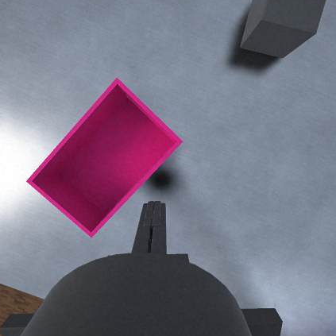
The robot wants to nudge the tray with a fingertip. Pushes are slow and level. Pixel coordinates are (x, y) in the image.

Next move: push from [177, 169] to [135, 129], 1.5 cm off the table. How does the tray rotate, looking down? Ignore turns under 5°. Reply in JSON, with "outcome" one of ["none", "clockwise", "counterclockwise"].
{"outcome": "counterclockwise"}
